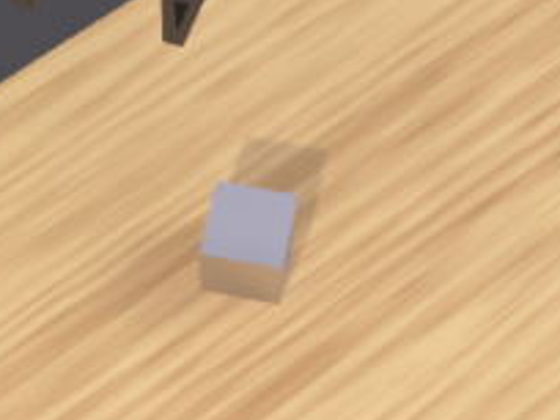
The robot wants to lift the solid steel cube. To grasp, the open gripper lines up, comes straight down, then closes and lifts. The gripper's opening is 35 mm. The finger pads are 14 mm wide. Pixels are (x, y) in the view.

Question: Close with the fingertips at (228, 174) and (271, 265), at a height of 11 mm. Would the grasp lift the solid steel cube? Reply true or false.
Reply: false
